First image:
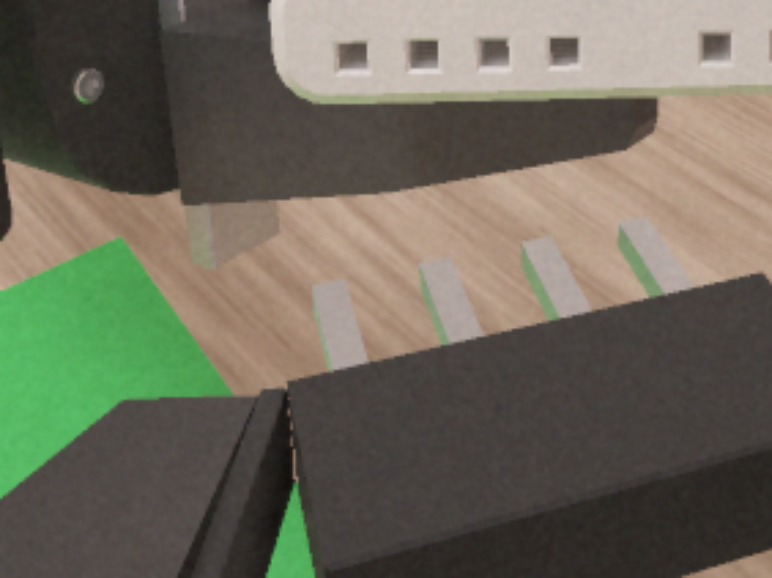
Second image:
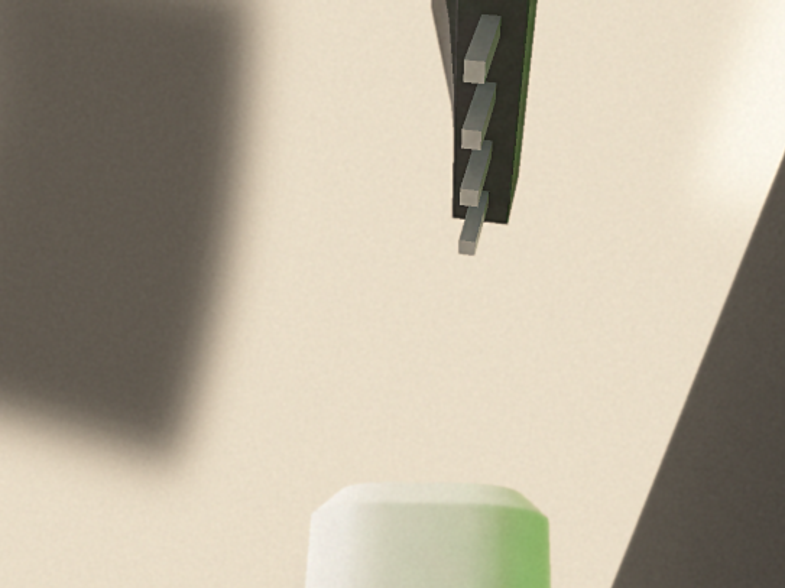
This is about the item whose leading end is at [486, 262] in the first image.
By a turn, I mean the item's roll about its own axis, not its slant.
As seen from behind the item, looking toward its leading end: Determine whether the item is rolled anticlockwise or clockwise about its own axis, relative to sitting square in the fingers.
clockwise
